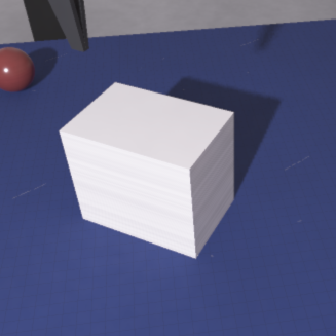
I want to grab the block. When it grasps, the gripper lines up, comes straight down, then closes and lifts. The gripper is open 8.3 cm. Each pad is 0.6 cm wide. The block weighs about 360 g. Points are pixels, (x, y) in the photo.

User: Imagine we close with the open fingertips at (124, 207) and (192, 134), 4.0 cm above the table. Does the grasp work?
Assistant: Yes.
